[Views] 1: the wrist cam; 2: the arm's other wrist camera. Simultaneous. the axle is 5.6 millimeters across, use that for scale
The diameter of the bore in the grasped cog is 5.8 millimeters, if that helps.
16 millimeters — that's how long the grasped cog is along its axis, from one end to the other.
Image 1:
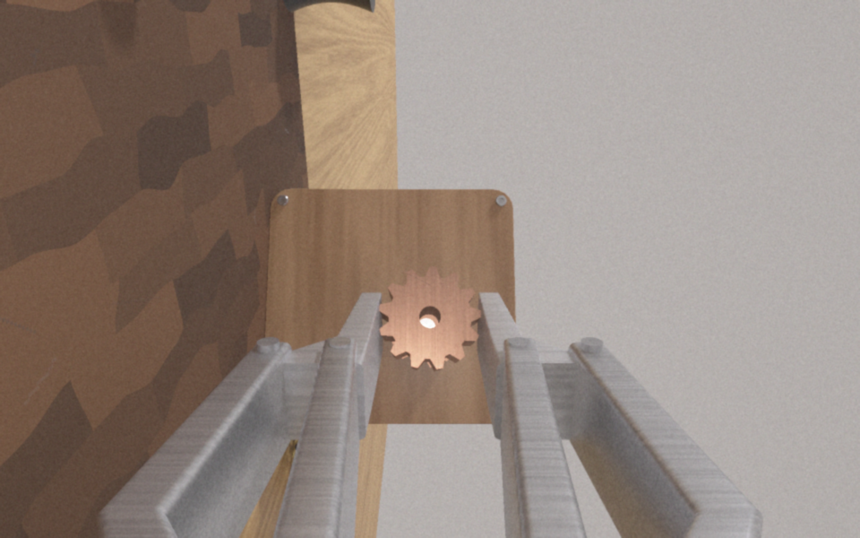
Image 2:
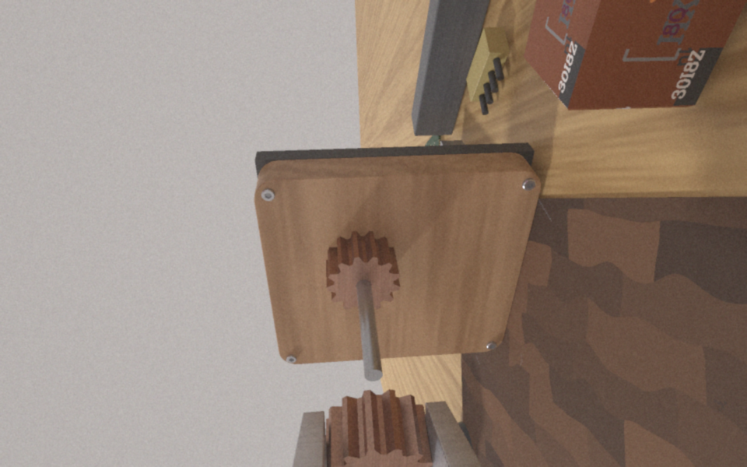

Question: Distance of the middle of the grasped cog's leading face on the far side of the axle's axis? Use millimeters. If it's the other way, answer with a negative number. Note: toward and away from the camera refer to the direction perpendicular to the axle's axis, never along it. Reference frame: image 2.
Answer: 0
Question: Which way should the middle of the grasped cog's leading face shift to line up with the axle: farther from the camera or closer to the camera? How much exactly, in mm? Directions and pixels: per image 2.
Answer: 0 mm
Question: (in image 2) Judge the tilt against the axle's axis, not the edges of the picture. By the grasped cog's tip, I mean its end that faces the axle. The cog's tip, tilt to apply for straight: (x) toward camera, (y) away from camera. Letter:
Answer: y
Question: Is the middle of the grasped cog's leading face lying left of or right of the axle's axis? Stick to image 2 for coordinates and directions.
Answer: left
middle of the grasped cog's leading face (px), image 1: (428, 324)
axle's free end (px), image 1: (426, 327)
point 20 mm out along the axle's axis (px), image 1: (426, 324)
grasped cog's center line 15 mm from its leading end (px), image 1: (429, 317)
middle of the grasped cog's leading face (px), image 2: (375, 416)
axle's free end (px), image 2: (373, 375)
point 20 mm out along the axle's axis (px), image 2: (380, 436)
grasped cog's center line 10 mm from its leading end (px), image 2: (378, 451)
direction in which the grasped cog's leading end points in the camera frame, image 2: [-0.07, -0.65, 0.76]
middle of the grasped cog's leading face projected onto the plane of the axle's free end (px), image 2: (371, 376)
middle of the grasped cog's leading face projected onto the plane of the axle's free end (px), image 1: (428, 326)
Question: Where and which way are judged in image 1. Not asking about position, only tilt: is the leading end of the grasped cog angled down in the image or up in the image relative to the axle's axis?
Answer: down
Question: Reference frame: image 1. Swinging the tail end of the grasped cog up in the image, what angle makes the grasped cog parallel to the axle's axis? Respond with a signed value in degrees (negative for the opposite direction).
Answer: -4
